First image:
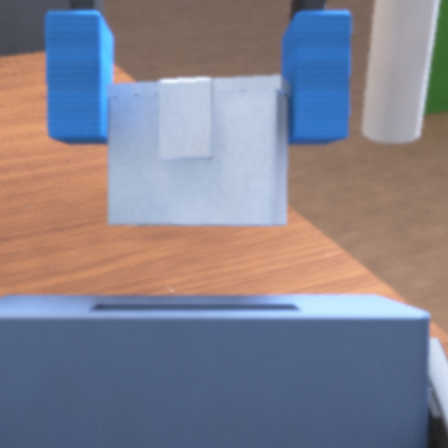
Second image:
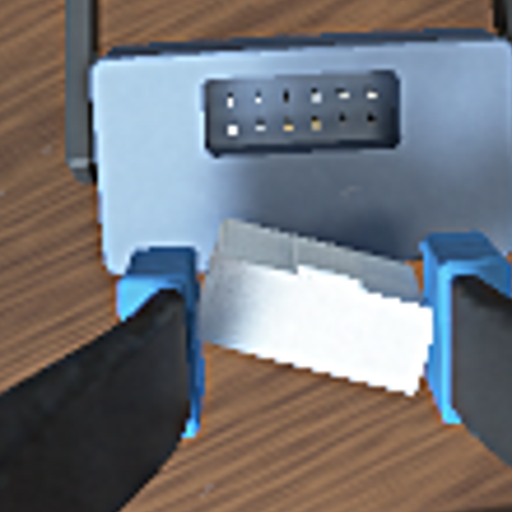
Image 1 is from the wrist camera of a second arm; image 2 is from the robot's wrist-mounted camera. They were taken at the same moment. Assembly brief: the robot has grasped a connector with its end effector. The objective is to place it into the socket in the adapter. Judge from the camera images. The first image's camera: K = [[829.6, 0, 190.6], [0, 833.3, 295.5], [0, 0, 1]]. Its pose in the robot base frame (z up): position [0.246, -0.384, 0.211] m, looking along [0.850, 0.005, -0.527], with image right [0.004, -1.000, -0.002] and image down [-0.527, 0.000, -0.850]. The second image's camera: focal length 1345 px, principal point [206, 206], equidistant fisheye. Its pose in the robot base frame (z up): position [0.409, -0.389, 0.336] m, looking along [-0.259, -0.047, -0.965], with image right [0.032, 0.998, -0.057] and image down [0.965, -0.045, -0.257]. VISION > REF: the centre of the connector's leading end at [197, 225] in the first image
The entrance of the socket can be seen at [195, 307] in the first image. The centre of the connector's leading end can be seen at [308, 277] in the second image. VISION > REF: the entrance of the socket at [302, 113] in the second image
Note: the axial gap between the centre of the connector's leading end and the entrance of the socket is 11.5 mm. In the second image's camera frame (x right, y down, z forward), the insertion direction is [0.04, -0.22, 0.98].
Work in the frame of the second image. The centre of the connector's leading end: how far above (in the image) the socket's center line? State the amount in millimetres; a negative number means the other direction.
-21.7

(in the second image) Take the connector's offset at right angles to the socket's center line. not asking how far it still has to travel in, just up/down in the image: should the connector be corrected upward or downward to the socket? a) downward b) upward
b

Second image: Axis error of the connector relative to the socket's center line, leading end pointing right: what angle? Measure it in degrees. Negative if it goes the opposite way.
0.3

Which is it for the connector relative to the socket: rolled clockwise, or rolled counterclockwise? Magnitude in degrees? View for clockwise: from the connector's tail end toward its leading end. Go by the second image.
Clockwise, 17.7°

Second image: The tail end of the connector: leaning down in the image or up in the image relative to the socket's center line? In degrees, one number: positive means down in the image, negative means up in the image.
-0.1

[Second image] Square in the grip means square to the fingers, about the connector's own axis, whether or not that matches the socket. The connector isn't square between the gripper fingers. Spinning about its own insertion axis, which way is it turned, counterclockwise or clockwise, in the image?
clockwise

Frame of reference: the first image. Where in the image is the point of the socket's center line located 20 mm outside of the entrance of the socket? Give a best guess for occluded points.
[195, 163]

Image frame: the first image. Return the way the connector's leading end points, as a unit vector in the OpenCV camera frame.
[-0.01, 1.00, 0.08]

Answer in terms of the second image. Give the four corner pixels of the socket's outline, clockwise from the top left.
[201, 79], [399, 69], [401, 148], [206, 157]

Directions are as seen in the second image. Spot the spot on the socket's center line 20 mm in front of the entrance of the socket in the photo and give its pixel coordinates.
[307, 136]

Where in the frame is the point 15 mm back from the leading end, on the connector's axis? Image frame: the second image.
[312, 307]

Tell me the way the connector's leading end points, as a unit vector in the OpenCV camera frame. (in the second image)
[0.04, -0.21, 0.98]

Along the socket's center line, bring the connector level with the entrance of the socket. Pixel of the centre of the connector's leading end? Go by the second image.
[306, 256]

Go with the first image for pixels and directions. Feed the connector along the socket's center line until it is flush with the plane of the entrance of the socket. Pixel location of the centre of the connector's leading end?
[197, 295]

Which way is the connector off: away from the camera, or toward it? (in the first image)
away

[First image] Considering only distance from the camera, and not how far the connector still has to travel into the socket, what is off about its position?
It is too far from the camera
